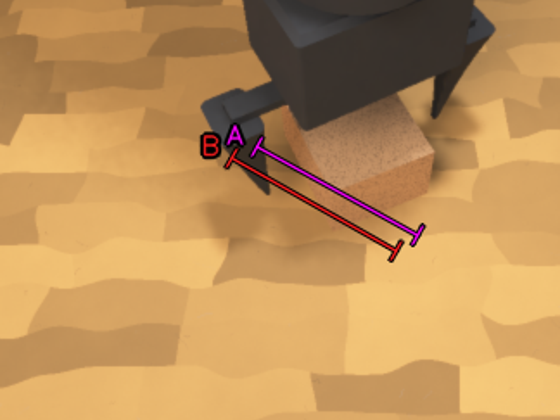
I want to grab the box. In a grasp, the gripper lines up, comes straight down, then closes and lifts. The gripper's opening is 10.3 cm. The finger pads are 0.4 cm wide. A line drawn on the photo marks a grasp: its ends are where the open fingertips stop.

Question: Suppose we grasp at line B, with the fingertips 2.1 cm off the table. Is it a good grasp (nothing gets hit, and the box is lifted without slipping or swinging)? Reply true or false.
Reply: false
